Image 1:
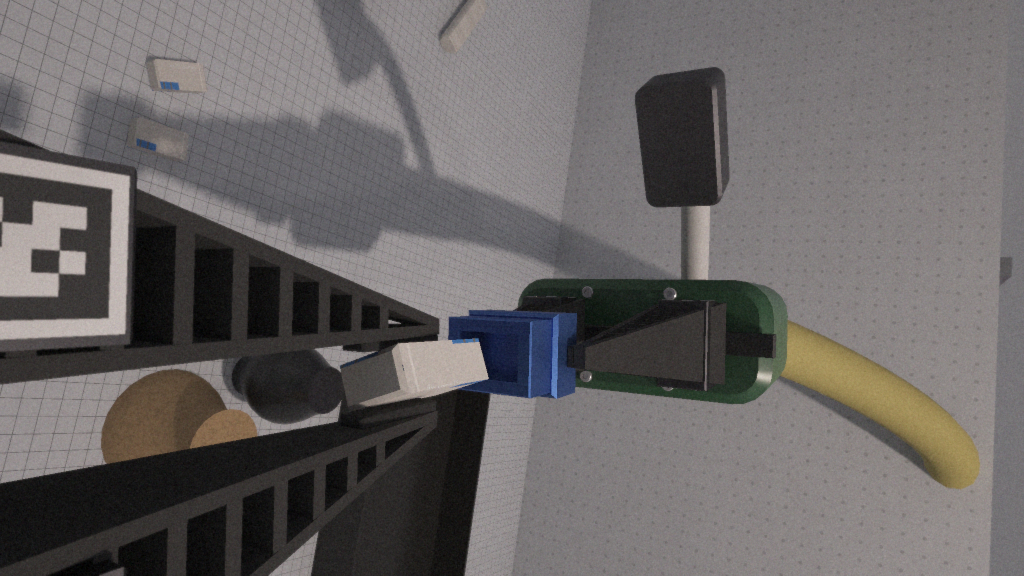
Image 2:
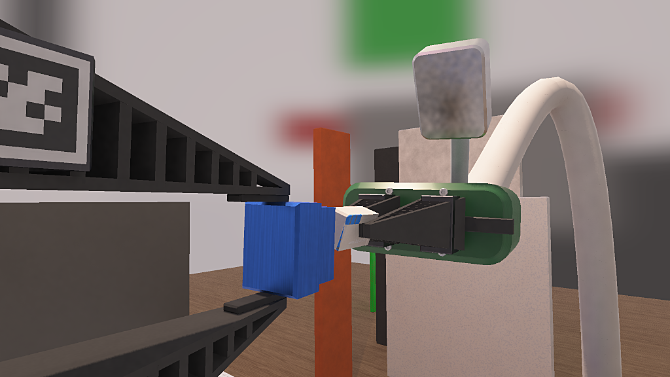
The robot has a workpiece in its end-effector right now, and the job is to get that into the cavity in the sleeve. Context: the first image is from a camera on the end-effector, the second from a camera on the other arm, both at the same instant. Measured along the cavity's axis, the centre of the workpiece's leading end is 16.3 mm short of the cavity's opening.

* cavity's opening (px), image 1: (486, 355)
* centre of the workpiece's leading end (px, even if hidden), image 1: (458, 367)
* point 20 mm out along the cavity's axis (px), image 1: (437, 363)
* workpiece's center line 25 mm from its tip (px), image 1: (379, 377)
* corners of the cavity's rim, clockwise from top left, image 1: (458, 330), (518, 334), (517, 382), (457, 376)
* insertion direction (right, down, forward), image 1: [0.51, 0.02, 0.86]
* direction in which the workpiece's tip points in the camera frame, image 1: [0.51, 0.04, 0.86]
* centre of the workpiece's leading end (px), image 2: (334, 229)
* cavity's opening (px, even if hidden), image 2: (312, 240)
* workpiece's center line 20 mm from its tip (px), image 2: (358, 226)
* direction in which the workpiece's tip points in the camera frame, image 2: [-0.53, -0.02, -0.85]
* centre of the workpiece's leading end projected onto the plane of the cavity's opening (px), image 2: (310, 231)
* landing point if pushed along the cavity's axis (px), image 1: (497, 360)
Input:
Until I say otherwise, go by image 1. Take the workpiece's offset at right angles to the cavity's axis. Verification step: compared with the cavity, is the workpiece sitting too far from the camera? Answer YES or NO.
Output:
NO
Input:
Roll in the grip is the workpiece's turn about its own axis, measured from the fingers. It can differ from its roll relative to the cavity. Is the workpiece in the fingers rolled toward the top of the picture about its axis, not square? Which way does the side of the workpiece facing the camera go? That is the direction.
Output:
yes
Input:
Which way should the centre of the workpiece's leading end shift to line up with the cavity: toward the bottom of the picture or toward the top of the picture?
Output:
up
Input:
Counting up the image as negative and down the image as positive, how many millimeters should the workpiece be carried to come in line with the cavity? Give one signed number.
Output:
-1.6 mm
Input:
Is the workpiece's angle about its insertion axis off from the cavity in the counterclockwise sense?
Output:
Yes.
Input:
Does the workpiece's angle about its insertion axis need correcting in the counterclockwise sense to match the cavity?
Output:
No.
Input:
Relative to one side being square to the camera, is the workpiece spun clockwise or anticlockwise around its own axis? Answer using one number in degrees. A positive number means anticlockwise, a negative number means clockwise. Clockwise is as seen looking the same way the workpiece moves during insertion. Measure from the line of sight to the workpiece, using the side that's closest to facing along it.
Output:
8.7
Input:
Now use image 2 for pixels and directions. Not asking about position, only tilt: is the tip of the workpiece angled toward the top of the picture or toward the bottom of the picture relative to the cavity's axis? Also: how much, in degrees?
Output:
up, 0.1 deg
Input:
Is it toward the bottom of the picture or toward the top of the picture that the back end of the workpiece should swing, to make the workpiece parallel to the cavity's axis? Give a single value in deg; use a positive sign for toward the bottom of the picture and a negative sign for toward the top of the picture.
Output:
-0.1
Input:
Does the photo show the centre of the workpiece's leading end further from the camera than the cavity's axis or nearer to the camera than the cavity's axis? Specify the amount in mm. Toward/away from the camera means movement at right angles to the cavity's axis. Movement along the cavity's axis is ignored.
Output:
further, 0.4 mm
